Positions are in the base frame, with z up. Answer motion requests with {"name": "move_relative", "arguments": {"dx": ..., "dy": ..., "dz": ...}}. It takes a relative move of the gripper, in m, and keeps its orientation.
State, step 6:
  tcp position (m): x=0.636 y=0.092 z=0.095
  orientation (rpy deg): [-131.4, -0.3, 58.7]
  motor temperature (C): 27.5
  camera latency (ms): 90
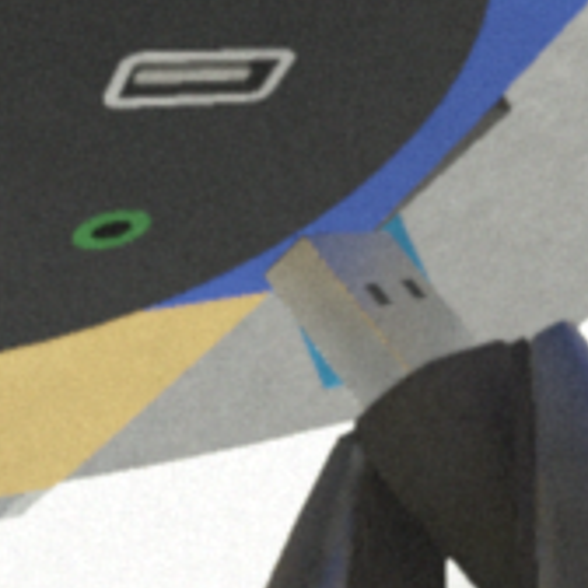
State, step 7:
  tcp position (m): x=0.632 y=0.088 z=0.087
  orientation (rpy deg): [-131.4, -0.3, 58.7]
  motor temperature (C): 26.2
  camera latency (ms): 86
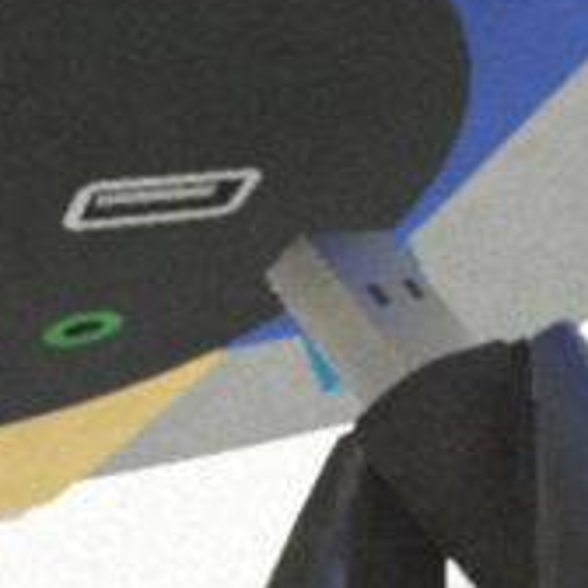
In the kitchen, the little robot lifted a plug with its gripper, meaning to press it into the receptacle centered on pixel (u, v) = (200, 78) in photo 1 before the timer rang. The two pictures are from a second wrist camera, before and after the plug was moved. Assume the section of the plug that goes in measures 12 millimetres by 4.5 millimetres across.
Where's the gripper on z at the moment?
0.087 m

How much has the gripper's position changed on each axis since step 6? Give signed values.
x=-0.004 y=-0.004 z=-0.008

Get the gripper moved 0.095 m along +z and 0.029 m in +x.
{"name": "move_relative", "arguments": {"dx": 0.029, "dy": 0.000, "dz": 0.095}}
